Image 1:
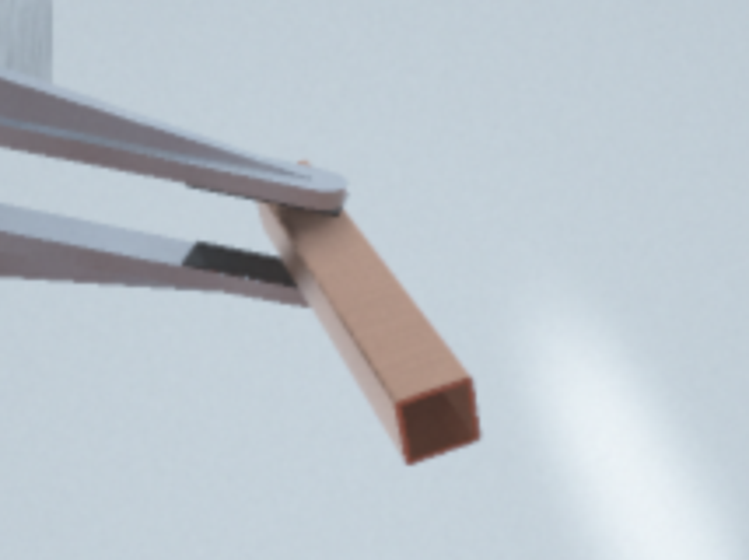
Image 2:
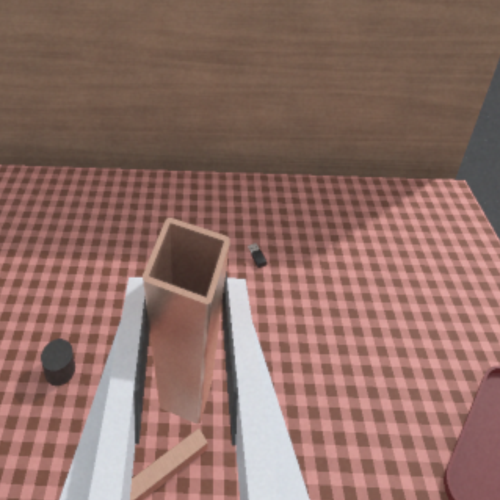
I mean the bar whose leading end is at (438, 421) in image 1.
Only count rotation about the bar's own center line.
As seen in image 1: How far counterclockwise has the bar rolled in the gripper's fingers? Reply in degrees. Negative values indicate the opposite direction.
19

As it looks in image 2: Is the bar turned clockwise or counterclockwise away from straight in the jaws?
Clockwise

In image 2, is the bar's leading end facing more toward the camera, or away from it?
Away

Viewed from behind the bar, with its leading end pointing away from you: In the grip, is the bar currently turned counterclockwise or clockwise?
Clockwise

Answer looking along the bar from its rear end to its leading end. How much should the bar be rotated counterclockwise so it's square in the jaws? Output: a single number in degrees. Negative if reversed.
19
